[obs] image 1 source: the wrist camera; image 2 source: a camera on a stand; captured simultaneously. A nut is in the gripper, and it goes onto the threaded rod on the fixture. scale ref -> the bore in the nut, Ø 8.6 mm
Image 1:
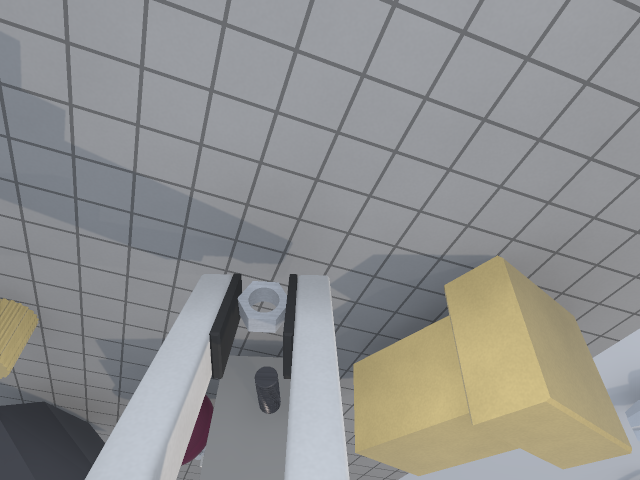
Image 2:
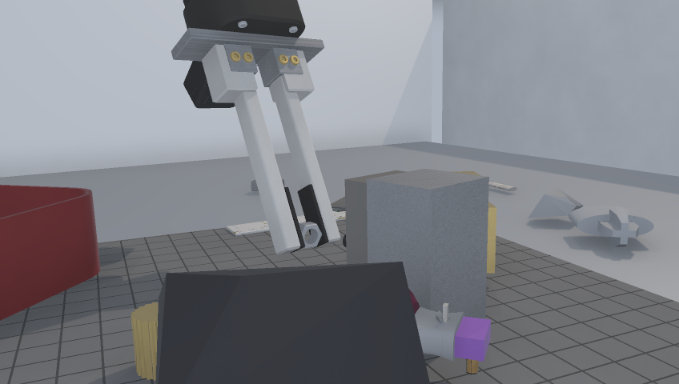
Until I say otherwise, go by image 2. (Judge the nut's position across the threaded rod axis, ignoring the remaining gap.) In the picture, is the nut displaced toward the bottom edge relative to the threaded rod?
Yes

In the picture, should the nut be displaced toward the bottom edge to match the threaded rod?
No

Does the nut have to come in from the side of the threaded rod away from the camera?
Yes

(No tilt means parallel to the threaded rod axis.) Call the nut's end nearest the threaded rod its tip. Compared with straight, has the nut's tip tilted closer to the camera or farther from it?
Closer to the camera.

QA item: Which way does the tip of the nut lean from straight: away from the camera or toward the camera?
The tip leans 4.5° toward the camera.
